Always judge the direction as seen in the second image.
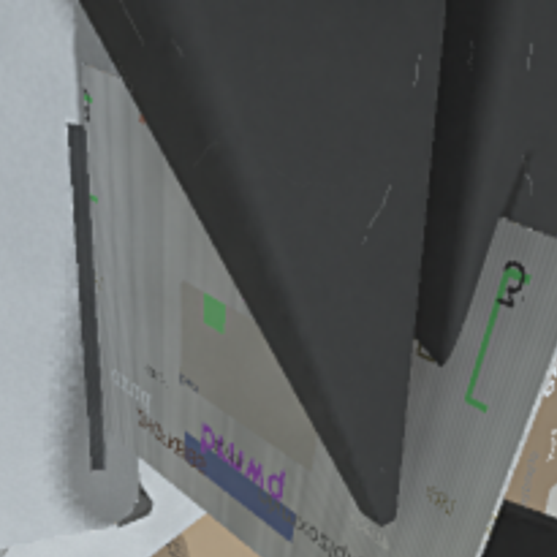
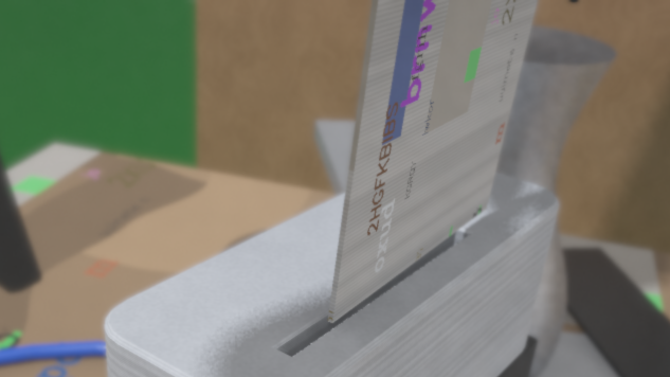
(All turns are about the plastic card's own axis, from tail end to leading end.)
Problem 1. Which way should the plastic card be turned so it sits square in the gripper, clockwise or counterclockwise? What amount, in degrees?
counterclockwise, 14°

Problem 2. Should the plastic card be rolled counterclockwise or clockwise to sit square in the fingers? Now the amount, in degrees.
counterclockwise, 14°
